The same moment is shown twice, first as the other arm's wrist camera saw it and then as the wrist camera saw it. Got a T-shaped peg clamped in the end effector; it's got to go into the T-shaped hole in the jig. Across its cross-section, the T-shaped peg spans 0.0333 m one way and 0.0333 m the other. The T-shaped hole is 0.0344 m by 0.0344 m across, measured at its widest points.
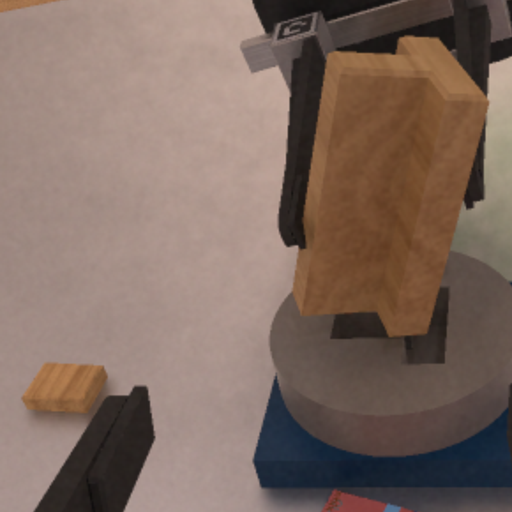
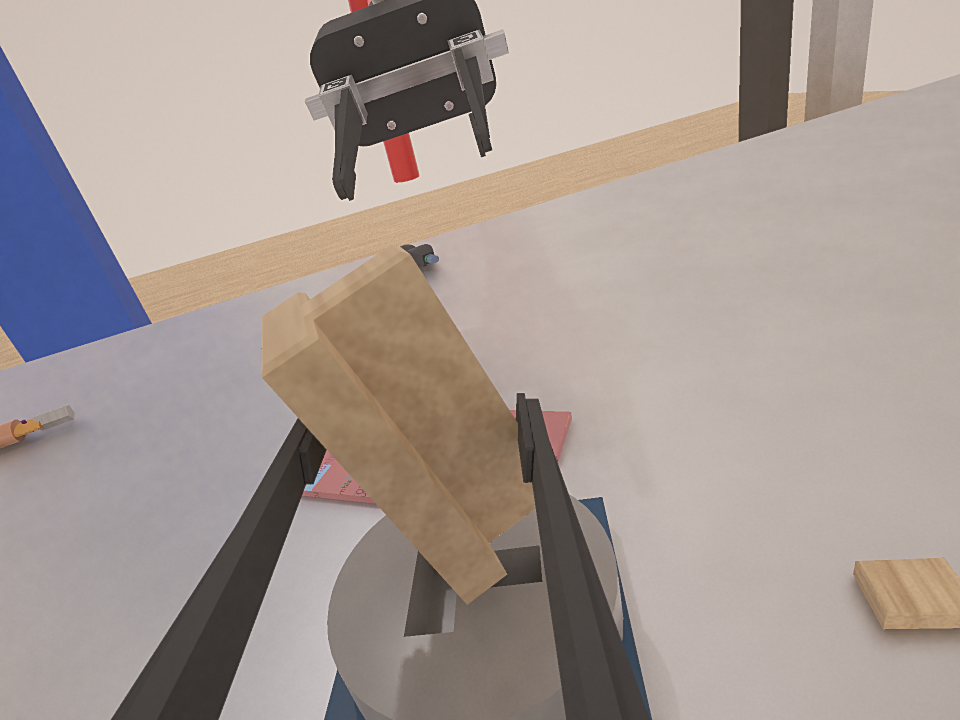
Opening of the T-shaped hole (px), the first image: [389, 324]
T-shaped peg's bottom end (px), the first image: [352, 303]
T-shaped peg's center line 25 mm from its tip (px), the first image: [367, 231]
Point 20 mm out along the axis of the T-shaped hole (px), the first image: [382, 271]
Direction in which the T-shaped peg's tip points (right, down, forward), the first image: [-0.20, 0.76, 0.61]
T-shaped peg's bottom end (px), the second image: [501, 520]
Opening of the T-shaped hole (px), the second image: [476, 570]
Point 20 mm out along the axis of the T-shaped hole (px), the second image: [459, 515]
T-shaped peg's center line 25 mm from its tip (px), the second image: [453, 456]
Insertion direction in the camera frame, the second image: [0.20, 0.86, 0.48]
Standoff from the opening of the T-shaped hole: 12.2 mm
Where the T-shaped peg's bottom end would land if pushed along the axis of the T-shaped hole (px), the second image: [509, 553]
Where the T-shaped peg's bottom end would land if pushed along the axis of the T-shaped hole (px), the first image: [358, 335]

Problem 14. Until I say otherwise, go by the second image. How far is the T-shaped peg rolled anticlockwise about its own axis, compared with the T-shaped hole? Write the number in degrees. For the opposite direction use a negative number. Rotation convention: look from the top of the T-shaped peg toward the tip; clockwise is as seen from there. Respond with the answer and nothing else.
24

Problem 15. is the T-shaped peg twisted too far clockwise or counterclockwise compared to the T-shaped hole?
counterclockwise

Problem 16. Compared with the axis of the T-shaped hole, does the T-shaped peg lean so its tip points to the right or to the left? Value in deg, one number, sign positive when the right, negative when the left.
17

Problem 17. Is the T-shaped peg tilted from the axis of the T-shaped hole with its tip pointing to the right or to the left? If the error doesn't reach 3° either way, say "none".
Right

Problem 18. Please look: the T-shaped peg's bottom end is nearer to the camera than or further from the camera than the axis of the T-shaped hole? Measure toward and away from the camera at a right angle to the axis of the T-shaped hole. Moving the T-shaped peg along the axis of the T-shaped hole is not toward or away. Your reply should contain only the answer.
Further

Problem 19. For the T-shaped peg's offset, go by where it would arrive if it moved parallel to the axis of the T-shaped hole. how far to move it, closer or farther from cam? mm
closer, 2.2 mm
